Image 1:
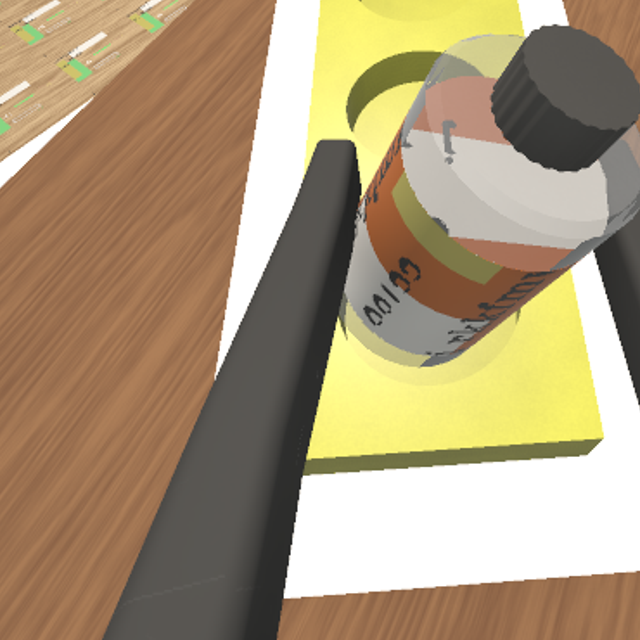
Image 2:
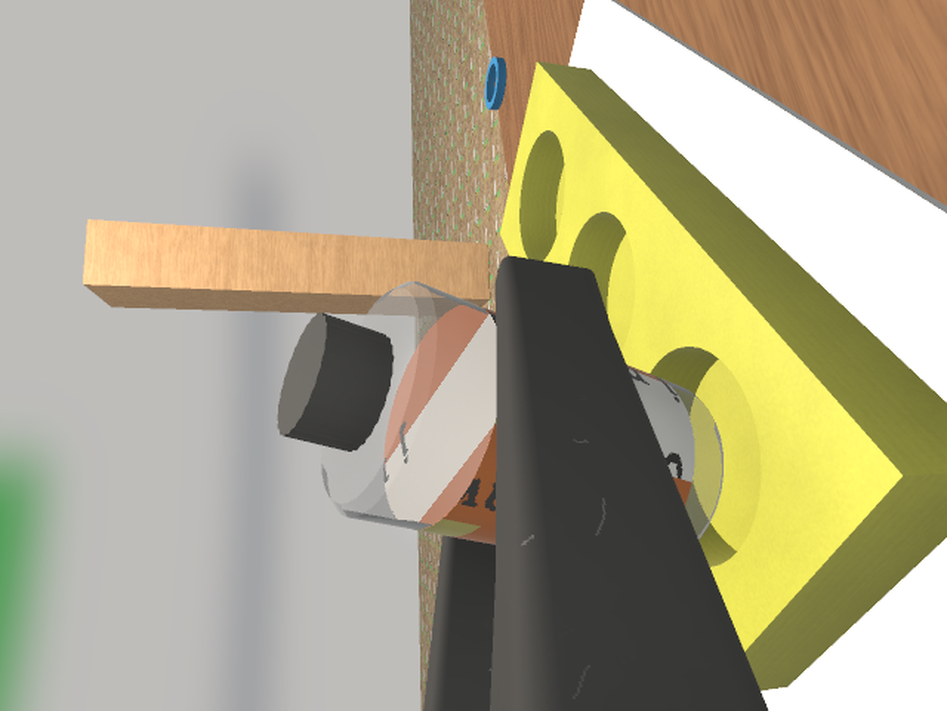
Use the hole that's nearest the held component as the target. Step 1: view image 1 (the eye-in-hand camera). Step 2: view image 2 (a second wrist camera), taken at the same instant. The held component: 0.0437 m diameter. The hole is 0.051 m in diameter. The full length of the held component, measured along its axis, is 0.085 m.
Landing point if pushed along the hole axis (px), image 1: [413, 296]
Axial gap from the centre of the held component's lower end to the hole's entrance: 8.8 mm
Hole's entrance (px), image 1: [429, 289]
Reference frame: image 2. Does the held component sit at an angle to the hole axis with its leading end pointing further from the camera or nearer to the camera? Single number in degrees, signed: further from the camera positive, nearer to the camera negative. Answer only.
17
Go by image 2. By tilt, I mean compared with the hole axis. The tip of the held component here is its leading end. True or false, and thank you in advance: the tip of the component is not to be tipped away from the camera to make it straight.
True
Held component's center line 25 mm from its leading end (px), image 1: [446, 241]
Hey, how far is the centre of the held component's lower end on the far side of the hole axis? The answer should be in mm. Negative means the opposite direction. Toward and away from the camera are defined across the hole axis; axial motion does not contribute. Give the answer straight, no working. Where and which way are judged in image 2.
2.3
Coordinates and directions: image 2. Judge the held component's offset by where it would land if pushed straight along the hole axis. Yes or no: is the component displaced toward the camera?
No
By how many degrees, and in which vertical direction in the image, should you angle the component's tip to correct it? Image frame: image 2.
13° up
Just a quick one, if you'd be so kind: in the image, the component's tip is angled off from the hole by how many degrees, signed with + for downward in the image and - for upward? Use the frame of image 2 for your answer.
+13°
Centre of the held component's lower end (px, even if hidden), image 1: [411, 283]
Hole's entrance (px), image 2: [687, 454]
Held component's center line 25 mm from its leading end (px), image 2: [569, 450]
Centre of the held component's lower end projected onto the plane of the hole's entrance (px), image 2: [683, 472]
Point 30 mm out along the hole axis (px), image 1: [425, 238]
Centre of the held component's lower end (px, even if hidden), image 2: [650, 474]
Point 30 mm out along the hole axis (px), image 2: [569, 458]
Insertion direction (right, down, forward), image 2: [0.96, 0.01, 0.26]
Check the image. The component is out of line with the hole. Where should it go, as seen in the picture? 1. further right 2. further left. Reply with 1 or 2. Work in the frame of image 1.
1
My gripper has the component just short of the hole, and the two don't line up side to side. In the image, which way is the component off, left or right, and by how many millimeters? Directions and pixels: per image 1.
Left, 4.7 mm
